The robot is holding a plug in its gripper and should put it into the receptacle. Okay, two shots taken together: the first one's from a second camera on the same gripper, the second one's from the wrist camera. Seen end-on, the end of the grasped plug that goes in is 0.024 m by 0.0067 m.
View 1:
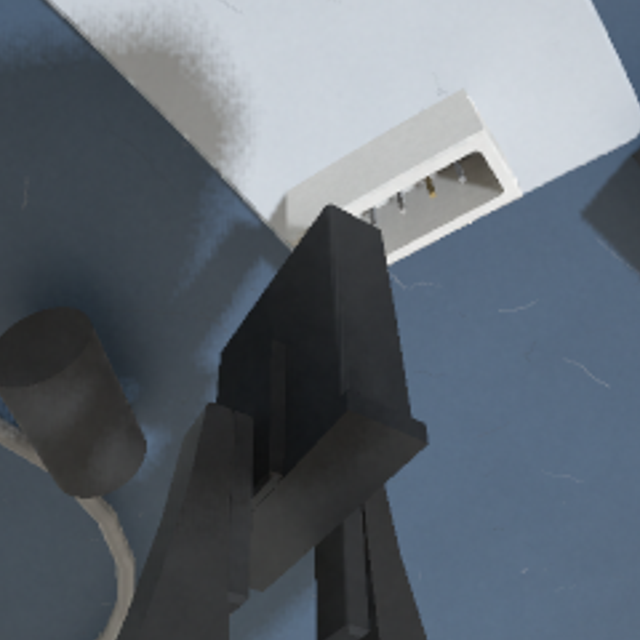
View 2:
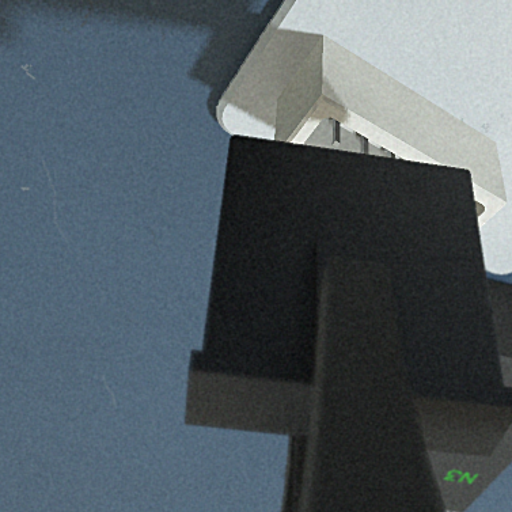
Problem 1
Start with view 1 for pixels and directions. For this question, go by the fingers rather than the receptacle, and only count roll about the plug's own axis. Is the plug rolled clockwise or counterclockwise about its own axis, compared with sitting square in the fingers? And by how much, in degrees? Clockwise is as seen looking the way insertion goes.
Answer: 0°
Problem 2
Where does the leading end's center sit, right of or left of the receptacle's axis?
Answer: Left
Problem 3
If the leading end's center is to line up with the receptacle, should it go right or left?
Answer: Right
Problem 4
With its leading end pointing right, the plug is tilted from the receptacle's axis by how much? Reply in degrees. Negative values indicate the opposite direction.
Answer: 0
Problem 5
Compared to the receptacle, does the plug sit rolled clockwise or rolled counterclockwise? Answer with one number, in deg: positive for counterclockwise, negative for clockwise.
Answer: 24
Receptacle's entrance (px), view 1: (405, 217)
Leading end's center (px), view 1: (295, 295)
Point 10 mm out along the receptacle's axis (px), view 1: (415, 265)
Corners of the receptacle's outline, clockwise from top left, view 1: (305, 245), (478, 148), (506, 192), (338, 282)
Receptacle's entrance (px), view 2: (393, 183)
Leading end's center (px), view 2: (346, 177)
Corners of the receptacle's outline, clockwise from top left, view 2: (326, 114), (488, 207), (450, 242), (292, 157)
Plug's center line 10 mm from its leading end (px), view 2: (347, 246)
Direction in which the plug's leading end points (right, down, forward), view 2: [0.02, -0.79, 0.61]
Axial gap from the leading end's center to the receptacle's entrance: 13.8 mm
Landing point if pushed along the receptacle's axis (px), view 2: (346, 96)
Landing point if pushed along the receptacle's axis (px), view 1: (294, 226)
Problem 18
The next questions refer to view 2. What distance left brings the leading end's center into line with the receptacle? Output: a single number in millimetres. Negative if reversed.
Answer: -5.1
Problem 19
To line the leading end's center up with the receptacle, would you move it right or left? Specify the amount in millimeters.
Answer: 5.1 mm right
